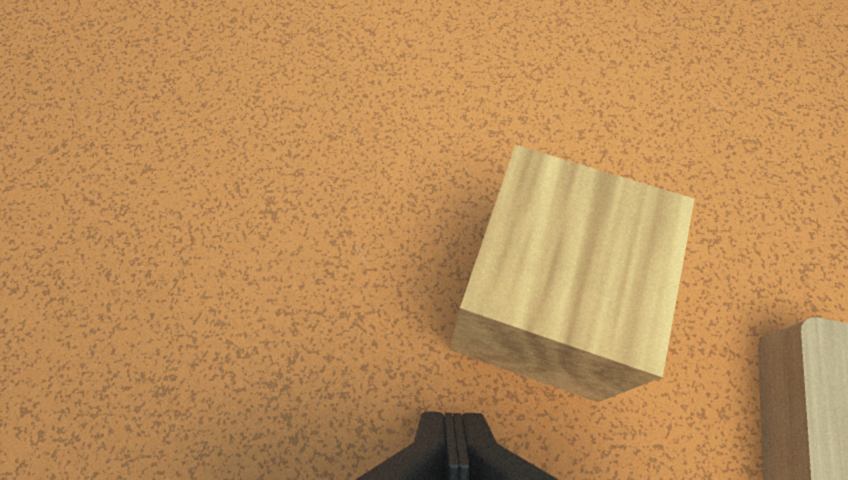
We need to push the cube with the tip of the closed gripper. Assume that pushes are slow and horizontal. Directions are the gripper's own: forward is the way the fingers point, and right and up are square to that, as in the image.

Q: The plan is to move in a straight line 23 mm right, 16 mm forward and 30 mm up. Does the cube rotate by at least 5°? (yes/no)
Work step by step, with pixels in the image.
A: The push goes from (451, 442) to (521, 334).
In the image, it goes mostly up.
The center of mass is at (559, 282). Projected to the push's height, it's at (546, 298).
The push's line passes through the center of mass.
Pushing up, through the center of mass, slides it with almost no turn.
Answer: no

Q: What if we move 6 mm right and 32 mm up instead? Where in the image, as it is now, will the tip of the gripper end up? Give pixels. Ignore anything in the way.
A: (473, 338)
